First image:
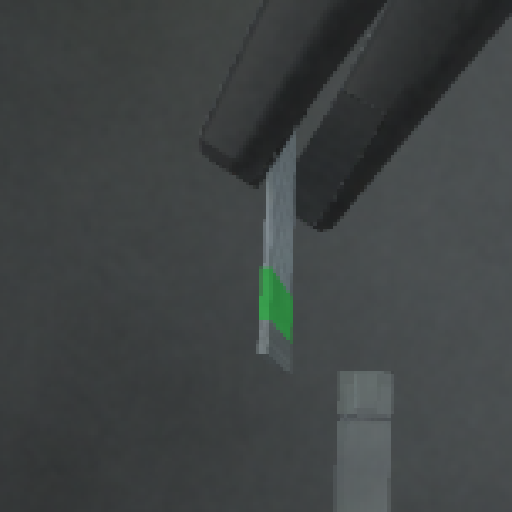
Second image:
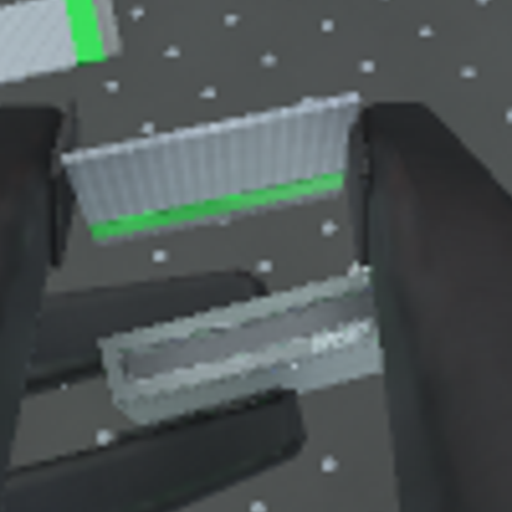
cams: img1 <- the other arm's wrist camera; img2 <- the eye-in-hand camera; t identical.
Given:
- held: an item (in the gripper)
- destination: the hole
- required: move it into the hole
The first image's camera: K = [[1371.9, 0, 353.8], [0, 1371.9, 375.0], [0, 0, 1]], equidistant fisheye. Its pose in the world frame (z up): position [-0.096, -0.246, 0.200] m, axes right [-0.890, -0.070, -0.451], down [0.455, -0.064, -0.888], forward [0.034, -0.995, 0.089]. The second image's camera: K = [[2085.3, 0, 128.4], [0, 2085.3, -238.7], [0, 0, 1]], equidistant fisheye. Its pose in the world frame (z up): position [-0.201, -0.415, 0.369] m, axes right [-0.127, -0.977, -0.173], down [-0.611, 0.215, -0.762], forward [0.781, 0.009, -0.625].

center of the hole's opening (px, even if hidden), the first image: (367, 378)
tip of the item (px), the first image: (275, 364)
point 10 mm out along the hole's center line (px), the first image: (369, 297)
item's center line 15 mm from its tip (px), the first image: (279, 244)
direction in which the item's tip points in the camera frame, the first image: [-0.03, 0.99, -0.10]
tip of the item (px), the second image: (217, 215)
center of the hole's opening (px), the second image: (253, 334)
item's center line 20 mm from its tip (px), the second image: (214, 171)
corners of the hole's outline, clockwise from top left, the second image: (121, 354), (377, 286), (385, 313), (128, 381)
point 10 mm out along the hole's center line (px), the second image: (249, 321)
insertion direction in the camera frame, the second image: [0.09, 0.38, 0.92]
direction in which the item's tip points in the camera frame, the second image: [0.05, 0.39, 0.92]
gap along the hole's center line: 1.4 mm
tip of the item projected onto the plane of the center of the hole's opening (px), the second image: (218, 217)
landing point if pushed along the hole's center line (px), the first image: (275, 375)

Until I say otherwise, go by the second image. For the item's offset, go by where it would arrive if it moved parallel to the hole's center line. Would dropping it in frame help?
Yes

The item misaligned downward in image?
No

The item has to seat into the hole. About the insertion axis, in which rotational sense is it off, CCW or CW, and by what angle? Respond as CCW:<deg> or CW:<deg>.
CW:2.5

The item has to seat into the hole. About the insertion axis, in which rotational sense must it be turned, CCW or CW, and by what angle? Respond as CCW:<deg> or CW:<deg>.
CCW:2.5

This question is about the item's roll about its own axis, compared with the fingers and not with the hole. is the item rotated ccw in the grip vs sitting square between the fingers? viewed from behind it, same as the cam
yes

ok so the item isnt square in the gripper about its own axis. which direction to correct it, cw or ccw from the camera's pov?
cw

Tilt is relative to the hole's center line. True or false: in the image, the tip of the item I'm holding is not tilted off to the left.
False

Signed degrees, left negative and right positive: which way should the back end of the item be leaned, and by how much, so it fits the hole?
-2.1°

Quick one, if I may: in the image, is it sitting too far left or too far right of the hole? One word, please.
left
